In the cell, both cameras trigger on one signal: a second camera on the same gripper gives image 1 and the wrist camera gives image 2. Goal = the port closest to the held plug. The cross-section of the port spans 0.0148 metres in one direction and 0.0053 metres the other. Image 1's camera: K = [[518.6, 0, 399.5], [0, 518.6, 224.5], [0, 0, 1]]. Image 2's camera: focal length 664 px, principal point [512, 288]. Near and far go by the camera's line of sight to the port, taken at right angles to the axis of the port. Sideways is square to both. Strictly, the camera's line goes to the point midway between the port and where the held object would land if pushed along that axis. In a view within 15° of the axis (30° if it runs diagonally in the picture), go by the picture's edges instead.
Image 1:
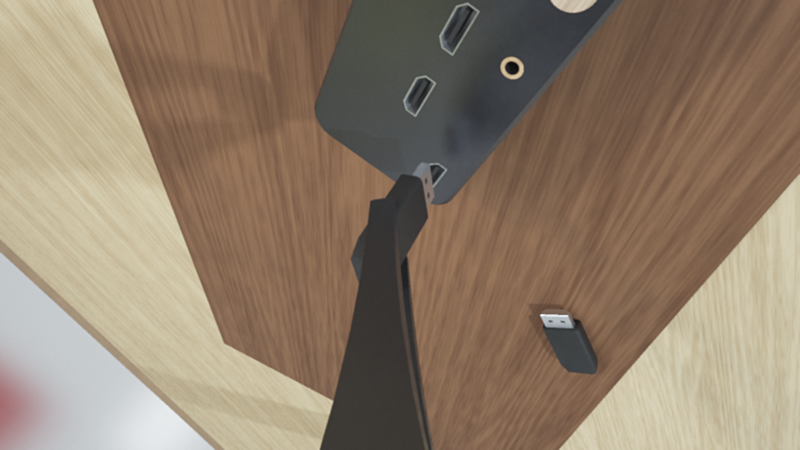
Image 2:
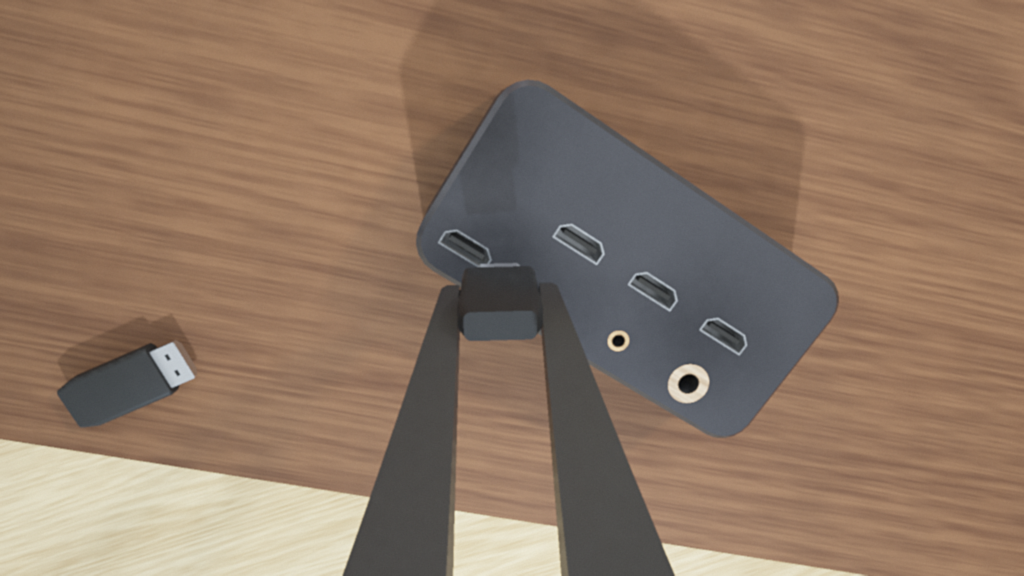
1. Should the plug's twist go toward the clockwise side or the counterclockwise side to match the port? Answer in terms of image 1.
clockwise

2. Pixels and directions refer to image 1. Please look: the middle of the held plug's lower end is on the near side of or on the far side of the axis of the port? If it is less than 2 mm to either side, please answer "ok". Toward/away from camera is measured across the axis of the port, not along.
Near side

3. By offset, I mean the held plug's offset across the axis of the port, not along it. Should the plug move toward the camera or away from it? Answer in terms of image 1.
away

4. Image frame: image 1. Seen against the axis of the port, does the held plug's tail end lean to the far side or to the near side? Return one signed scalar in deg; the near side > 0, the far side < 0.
-1

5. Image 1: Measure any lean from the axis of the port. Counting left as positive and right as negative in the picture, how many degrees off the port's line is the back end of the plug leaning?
-2°

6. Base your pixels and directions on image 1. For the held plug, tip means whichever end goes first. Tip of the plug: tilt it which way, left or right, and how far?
2° to the right
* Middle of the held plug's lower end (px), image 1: [426, 178]
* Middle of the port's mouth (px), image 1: [430, 177]
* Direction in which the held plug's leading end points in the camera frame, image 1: [0.42, -0.68, 0.60]
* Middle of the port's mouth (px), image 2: [466, 248]
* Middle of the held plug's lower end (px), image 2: [498, 271]
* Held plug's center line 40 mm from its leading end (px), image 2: [500, 320]
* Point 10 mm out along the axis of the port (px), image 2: [466, 255]
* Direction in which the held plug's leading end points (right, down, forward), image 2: [-0.03, -0.29, 0.96]
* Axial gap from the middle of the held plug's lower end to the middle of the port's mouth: 11.2 mm
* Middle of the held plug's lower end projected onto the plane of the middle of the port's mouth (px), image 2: [497, 261]
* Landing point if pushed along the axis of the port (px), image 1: [439, 159]

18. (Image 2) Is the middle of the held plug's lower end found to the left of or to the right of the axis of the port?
Right
